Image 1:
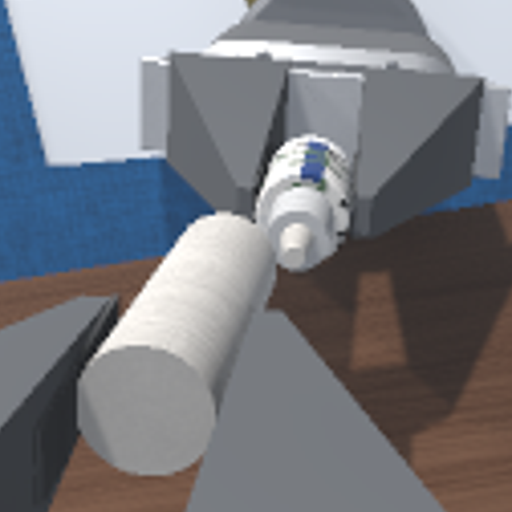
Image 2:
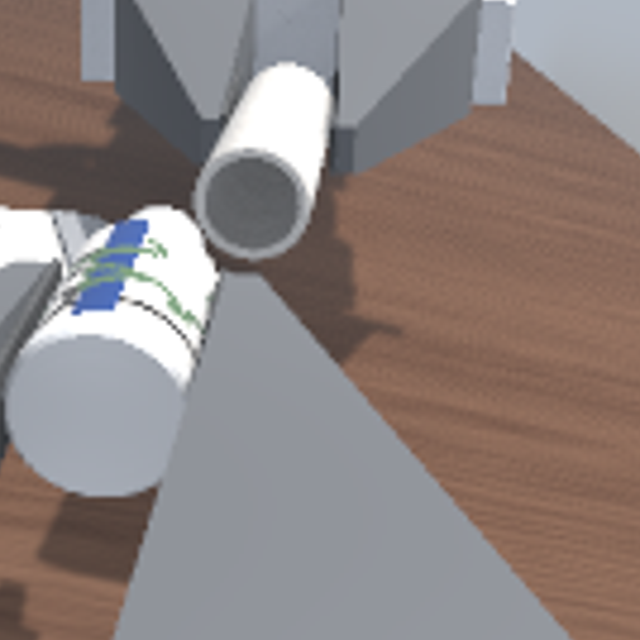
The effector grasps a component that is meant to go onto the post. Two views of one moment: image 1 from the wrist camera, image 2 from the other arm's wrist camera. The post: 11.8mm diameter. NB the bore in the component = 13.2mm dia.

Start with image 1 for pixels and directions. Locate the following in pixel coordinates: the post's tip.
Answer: [293, 257]

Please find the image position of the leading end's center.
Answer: [226, 263]

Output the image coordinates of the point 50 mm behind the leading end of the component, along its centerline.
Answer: [155, 392]

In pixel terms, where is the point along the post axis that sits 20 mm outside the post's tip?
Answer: [285, 296]

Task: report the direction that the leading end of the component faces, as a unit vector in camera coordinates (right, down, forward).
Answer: [0.08, -0.42, 0.90]

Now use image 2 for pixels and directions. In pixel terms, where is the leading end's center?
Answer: [251, 204]

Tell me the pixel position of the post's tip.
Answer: [170, 222]

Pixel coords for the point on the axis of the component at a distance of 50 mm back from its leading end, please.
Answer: [284, 118]

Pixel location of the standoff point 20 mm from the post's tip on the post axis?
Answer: [187, 178]

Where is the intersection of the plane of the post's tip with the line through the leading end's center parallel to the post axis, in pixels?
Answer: [247, 223]

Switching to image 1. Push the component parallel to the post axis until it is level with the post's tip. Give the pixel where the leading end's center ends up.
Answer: [232, 249]

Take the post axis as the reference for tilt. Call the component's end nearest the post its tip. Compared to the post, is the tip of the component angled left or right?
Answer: Right.

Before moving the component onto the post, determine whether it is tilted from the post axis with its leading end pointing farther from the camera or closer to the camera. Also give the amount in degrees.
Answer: closer, 1°

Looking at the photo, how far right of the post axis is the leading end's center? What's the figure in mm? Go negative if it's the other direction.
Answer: -10.0

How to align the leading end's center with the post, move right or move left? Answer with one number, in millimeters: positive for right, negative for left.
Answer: +10.0
